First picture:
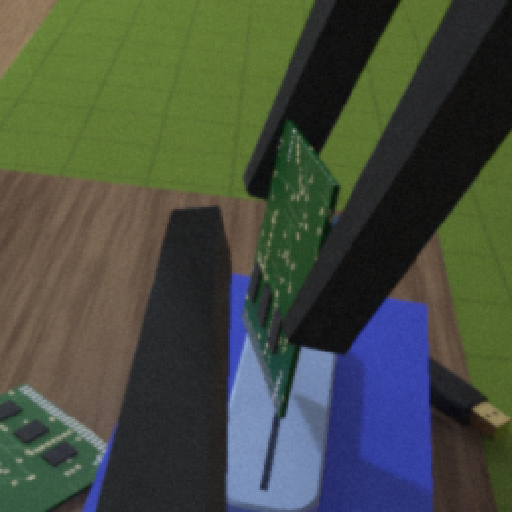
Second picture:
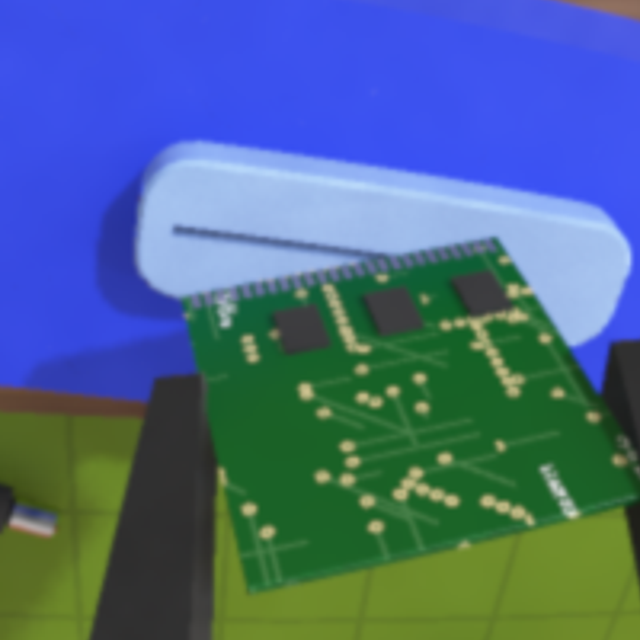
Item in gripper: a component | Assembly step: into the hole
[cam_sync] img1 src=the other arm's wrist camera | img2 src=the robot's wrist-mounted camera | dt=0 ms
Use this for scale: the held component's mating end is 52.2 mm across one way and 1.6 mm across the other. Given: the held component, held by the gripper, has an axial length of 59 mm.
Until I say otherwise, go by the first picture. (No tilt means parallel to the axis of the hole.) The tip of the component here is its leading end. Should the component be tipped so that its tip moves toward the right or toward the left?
Its tip should move toward the right.

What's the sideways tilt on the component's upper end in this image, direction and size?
Right, 4.5°

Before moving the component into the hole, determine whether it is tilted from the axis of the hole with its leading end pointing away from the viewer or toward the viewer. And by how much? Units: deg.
toward, 8.0°

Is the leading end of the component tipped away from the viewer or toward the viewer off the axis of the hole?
toward

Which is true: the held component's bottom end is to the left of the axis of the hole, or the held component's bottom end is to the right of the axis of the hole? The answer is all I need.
left

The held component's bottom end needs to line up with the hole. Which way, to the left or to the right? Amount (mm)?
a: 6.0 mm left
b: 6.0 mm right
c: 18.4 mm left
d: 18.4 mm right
b

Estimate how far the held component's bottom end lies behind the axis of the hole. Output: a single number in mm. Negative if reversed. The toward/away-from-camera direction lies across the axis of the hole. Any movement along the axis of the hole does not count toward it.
0.6

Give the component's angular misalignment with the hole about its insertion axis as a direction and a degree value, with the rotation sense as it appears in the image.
anticlockwise 16.8 deg

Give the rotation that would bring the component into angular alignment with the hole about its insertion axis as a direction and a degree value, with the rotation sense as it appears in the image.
clockwise 16.8 deg
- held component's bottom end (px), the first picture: [261, 364]
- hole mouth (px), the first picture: [276, 423]
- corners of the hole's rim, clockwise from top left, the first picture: [282, 366], [289, 367], [267, 490], [259, 489]
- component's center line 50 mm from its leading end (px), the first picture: [302, 183]
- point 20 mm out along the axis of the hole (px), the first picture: [285, 361]
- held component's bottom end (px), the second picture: [342, 268]
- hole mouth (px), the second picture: [320, 249]
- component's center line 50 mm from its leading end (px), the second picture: [439, 491]
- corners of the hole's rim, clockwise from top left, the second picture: [174, 225], [461, 264], [458, 274], [172, 235]
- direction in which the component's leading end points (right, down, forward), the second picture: [-0.18, -0.63, 0.75]
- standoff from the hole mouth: 17.7 mm
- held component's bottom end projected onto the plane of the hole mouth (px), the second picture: [329, 219]
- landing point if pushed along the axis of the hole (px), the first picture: [253, 418]

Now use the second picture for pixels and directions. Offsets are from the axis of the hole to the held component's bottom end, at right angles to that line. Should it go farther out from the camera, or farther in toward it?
Farther out from the camera, 5.3 mm.

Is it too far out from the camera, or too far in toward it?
Too far in toward the camera, 5.3 mm.
